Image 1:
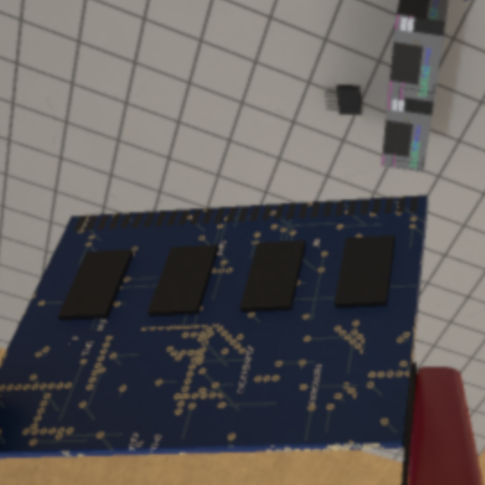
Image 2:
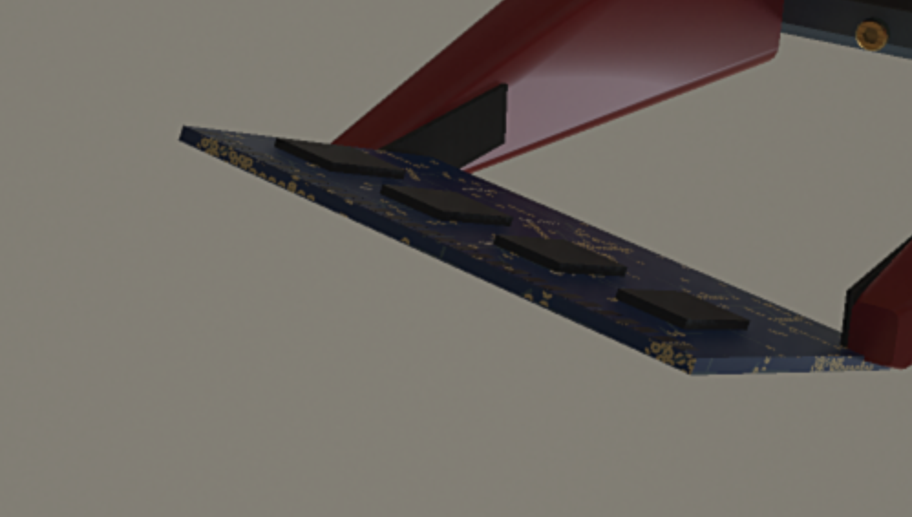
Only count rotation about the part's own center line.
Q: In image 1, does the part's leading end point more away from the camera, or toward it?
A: away

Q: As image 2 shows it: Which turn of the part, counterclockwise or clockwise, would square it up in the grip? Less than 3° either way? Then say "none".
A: counterclockwise

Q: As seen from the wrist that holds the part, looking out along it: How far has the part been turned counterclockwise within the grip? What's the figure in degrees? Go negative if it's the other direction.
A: 7
